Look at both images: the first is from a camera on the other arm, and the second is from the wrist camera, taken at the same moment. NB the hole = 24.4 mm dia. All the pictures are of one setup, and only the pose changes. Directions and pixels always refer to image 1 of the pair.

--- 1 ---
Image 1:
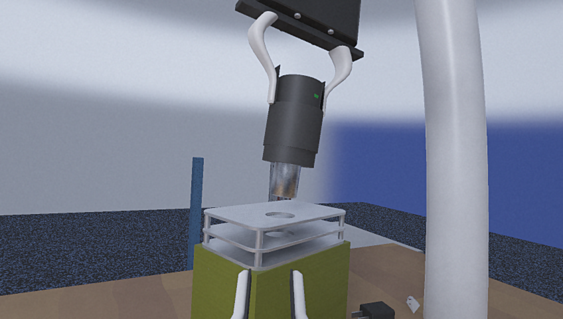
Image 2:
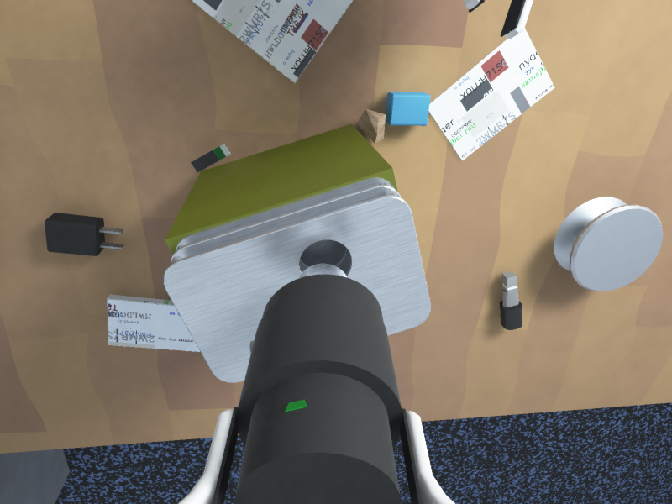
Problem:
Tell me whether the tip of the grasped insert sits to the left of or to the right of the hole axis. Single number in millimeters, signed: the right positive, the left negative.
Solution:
1.3
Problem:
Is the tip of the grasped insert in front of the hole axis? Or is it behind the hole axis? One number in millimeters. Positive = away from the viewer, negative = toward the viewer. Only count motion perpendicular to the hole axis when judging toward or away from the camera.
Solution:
3.2
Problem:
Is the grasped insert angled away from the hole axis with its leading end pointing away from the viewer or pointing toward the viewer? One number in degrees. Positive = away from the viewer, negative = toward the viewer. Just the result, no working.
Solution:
-4
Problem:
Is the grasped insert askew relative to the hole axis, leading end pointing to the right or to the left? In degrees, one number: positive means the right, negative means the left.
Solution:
-6
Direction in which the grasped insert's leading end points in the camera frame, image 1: [-0.15, 0.99, -0.05]
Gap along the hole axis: 14.8 mm

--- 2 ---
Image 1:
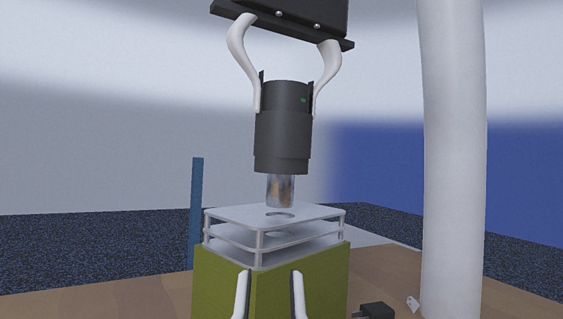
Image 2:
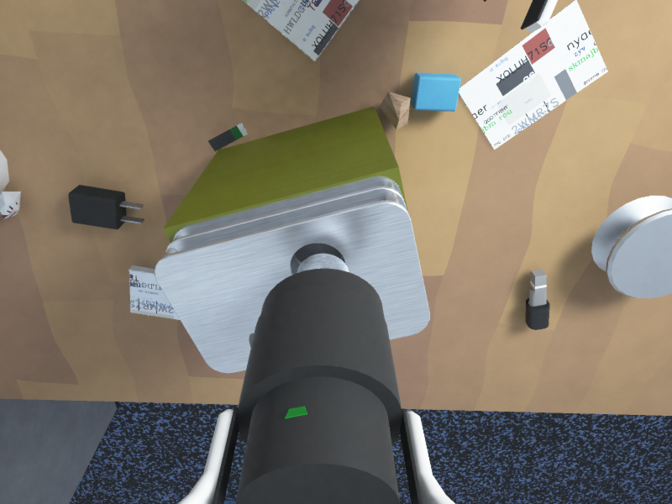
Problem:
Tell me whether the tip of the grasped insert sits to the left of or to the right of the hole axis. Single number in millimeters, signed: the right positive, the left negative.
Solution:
-1.3
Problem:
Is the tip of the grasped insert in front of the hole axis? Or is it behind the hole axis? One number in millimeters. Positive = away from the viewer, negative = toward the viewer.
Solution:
-2.4
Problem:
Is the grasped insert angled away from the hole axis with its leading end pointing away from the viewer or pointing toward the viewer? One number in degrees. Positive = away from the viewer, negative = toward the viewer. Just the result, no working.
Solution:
0
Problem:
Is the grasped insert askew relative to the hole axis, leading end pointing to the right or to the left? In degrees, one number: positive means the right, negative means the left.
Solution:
0
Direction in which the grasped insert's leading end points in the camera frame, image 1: [-0.06, 1.00, 0.02]
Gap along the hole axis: 7.8 mm
